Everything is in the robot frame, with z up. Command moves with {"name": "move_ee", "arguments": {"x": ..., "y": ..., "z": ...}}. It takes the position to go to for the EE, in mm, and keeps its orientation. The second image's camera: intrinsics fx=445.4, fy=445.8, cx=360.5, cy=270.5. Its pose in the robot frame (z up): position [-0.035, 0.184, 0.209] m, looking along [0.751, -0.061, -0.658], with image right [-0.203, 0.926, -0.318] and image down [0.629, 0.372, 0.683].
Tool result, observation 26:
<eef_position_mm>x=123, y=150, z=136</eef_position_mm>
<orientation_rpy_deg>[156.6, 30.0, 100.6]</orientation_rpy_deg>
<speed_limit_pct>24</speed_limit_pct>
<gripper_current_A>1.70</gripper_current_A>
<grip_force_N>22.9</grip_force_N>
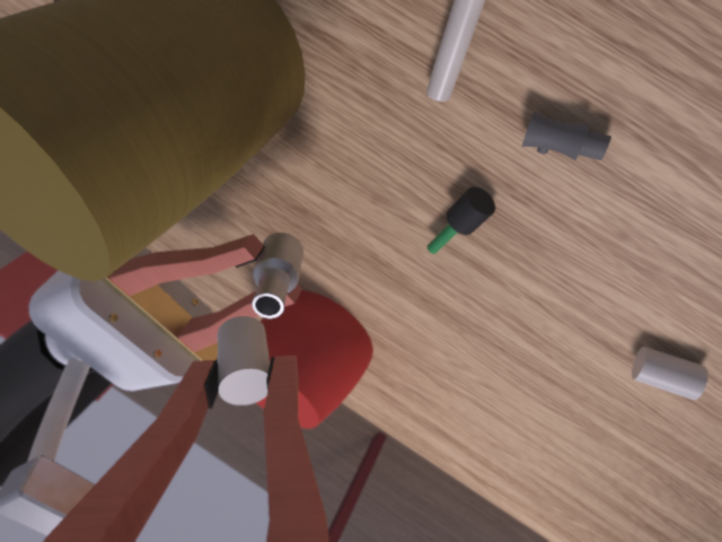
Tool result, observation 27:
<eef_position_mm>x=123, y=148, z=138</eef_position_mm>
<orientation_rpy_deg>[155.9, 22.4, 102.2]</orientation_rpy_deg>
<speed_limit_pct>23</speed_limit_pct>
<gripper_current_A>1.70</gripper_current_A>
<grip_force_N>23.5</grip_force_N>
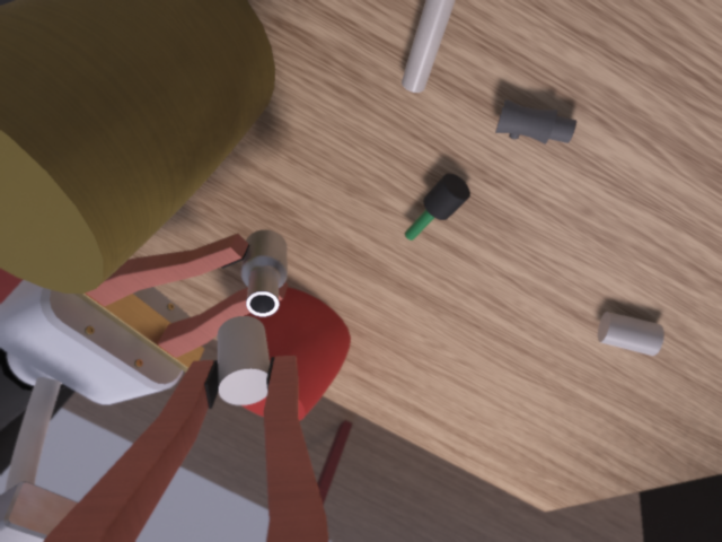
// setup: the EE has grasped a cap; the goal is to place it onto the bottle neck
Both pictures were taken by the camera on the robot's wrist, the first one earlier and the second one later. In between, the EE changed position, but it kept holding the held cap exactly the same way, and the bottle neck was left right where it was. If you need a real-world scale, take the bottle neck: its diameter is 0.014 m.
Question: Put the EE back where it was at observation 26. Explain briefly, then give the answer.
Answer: Now at x=123, y=148, z=138
Move by x=0, y=2, z=-2
x: 123 + 0 = 123
y: 148 + 2 = 150
z: 138 - 2 = 136
Answer: {"name": "move_ee", "arguments": {"x": 123, "y": 150, "z": 136}}

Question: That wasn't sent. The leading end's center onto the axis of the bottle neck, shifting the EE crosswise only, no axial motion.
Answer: {"name": "move_ee", "arguments": {"x": 122, "y": 155, "z": 135}}

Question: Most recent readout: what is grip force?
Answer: 23.5 N
